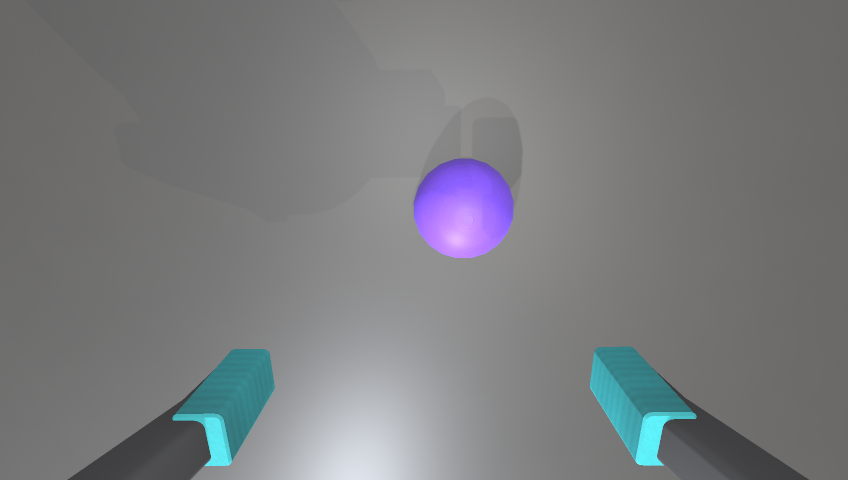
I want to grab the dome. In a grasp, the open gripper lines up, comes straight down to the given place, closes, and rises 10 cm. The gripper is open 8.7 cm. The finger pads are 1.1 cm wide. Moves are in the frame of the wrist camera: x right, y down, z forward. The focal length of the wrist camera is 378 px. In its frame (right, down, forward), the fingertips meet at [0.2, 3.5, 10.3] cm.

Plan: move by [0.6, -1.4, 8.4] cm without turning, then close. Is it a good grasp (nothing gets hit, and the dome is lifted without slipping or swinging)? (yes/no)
no

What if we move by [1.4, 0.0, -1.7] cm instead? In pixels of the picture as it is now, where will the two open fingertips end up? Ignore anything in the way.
[303, 395] and [685, 393]

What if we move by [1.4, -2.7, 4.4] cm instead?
[354, 262] and [577, 260]

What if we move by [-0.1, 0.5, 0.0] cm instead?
[268, 389] and [586, 388]

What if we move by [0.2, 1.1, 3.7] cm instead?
[318, 366] and [553, 365]
